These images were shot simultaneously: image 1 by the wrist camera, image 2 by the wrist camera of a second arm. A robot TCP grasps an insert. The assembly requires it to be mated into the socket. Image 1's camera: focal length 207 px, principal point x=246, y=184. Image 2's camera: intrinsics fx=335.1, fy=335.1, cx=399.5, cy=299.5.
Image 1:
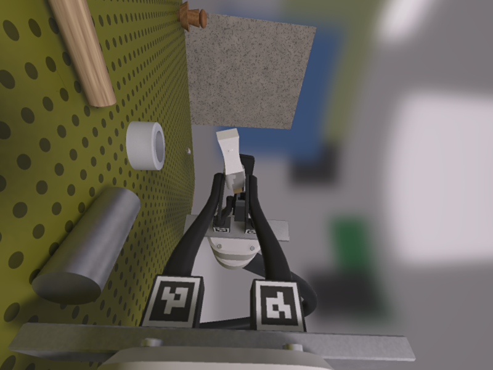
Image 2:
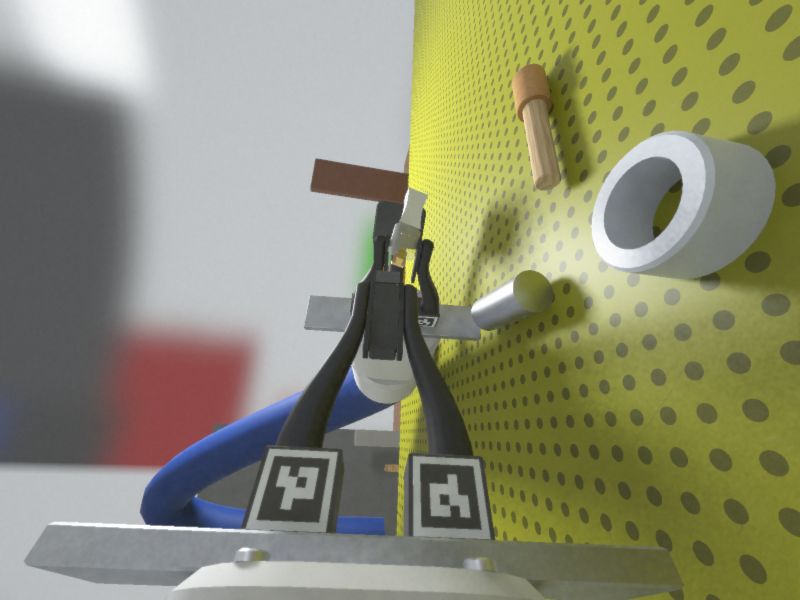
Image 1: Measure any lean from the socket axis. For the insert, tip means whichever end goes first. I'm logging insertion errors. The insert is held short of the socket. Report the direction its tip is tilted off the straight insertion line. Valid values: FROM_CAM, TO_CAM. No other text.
TO_CAM

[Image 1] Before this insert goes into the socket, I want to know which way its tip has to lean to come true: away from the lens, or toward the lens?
Away from the lens

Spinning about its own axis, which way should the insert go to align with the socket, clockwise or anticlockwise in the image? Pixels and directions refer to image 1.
It should go clockwise.

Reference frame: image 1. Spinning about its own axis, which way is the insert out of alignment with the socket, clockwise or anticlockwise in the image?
It's out anticlockwise.

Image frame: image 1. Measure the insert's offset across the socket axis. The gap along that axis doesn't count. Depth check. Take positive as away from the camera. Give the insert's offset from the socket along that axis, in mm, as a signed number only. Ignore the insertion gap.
-3.0

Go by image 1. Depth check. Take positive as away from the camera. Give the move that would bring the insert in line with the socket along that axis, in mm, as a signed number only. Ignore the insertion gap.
+3.0
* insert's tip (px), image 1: x=237, y=189
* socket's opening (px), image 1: x=242, y=196
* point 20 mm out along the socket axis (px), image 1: x=244, y=179
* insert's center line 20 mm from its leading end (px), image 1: x=233, y=167
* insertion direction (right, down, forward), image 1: [-0.09, 0.56, 0.82]
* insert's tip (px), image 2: x=398, y=262
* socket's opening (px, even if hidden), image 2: x=387, y=278
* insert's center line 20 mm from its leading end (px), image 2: x=407, y=228
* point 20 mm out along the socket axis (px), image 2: x=390, y=243
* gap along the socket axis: 11.8 mm
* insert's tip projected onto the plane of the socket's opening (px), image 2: x=397, y=283
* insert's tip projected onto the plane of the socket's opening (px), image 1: x=236, y=199
